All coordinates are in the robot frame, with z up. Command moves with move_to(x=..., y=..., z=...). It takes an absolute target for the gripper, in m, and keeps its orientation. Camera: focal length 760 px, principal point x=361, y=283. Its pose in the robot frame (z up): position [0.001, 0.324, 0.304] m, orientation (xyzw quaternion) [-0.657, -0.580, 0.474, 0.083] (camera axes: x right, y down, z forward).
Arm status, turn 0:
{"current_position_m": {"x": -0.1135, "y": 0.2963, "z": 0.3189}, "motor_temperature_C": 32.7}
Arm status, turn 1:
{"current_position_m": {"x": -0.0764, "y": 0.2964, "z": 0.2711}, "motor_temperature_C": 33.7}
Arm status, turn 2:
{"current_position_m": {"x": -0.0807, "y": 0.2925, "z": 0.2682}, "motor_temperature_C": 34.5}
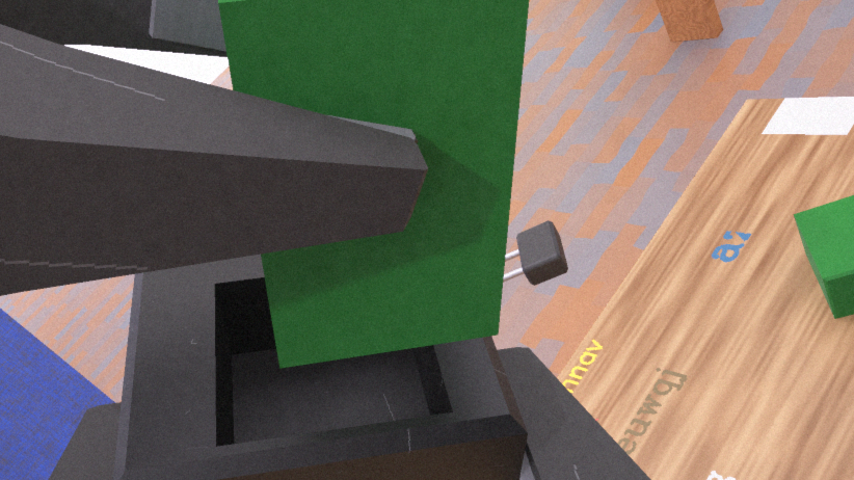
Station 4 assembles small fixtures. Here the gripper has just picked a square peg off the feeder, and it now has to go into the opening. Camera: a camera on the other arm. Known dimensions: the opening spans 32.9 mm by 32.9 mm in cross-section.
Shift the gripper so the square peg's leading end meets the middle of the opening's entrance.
move_to(x=-0.0786, y=0.2810, z=0.2633)

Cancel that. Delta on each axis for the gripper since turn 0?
{"x": 0.0328, "y": -0.0038, "z": -0.0507}
